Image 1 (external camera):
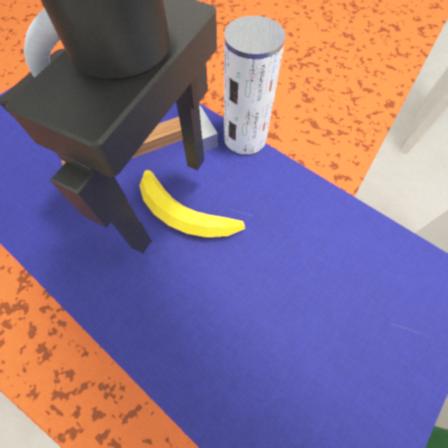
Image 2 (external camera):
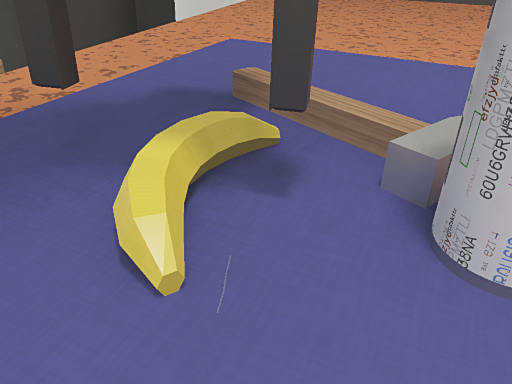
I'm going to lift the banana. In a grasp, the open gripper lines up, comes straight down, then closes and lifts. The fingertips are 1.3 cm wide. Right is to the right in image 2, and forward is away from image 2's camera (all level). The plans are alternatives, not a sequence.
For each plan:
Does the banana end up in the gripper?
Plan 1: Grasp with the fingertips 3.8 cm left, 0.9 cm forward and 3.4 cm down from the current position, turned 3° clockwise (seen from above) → No.
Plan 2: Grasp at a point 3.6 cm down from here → Yes.
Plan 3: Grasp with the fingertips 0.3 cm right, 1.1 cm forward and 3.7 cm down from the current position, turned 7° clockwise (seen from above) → Yes.
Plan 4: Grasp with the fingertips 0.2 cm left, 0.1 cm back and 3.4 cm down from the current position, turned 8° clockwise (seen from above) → Yes.
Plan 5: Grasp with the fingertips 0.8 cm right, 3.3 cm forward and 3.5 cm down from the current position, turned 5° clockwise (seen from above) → Yes.
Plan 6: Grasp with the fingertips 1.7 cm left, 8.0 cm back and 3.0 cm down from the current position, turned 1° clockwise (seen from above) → No.
